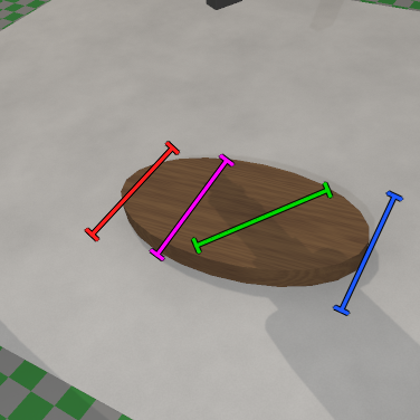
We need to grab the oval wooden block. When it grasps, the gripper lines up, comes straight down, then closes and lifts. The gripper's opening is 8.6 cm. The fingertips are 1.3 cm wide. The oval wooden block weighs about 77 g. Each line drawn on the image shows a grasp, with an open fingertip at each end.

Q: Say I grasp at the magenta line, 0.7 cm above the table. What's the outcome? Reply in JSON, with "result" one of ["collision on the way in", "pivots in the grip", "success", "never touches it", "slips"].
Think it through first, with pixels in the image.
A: Open fingertips: (157, 254) and (226, 160)
Way in: clear.
The fingers overlap it by 0.7 cm from their tips.
Width at the pads: 7.4 cm
Once gripped, the pads press on it about 15° from head-on.
Weight: about 77 g
Center of mass: (239, 216), 3.0 cm horizontally from the middle of where it's gripped
The pads can hold that.
Answer: {"result": "success"}
